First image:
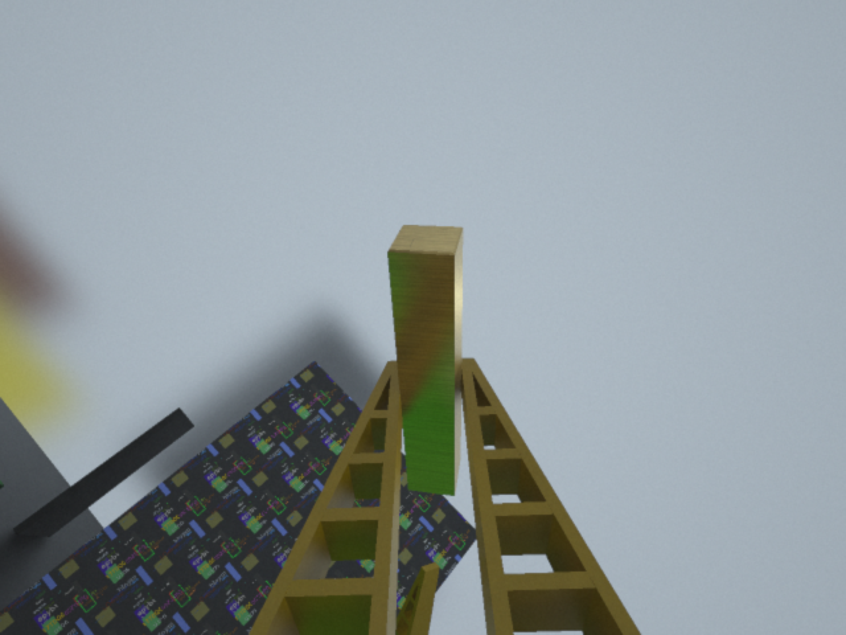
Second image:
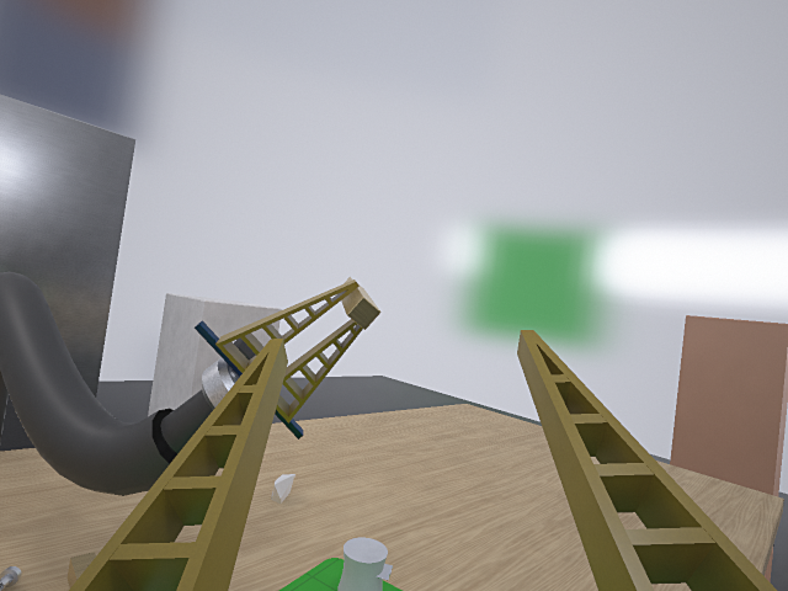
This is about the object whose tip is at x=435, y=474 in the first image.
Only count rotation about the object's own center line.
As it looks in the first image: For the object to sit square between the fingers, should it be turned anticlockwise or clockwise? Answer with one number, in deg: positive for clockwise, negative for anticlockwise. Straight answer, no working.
-11.3
